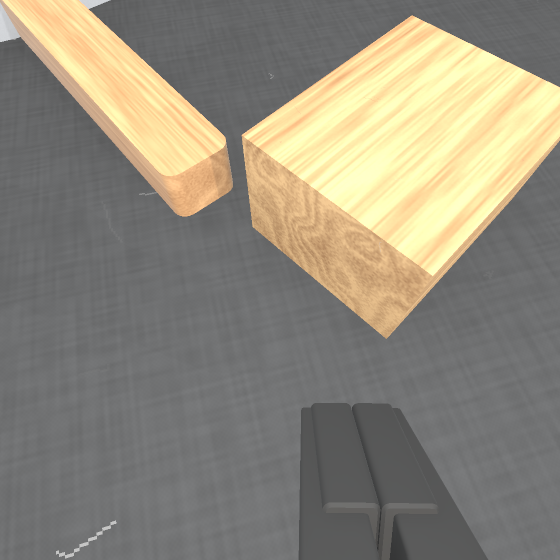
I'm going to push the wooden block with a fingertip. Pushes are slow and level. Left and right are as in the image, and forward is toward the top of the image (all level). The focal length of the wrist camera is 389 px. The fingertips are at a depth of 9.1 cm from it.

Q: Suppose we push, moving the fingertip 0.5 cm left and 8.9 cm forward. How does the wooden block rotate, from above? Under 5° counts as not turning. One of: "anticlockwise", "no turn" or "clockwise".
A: clockwise

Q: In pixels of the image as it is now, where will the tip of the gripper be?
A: [314, 155]

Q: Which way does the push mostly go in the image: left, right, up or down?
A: up
